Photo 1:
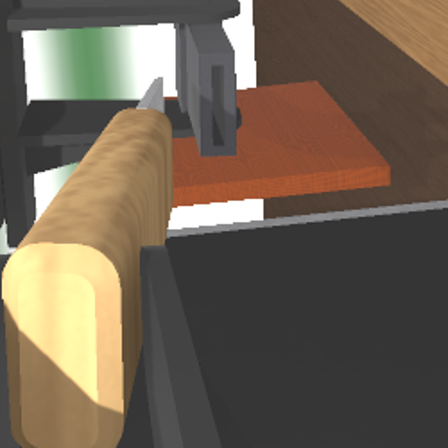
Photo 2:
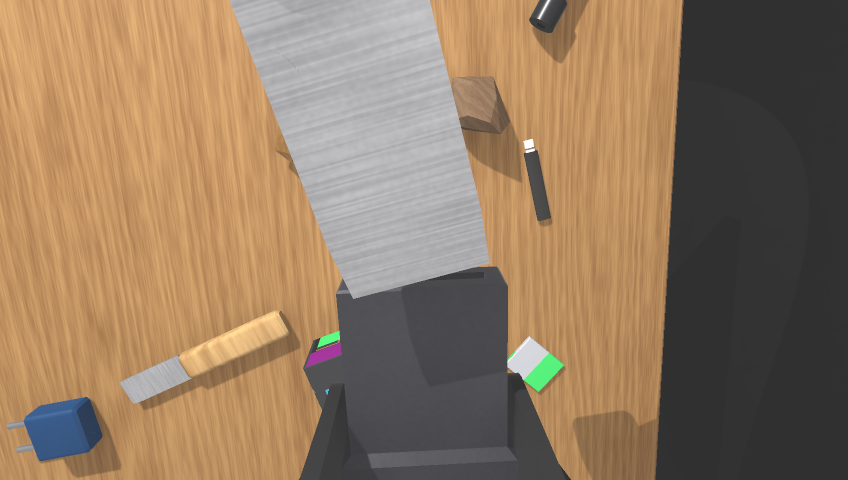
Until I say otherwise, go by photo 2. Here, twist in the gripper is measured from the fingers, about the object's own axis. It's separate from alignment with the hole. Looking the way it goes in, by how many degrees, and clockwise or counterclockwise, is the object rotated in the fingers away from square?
It's rotated 2° clockwise away from square.

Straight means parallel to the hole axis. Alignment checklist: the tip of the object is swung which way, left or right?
right

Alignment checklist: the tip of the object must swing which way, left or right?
left

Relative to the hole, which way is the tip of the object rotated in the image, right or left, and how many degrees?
Right, 13 degrees

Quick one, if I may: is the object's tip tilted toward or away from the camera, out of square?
Away

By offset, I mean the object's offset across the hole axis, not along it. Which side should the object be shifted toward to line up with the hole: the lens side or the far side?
the far side

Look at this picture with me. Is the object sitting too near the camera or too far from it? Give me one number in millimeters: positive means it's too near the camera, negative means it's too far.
+13.5 mm

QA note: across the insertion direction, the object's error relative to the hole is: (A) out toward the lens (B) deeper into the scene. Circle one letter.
A
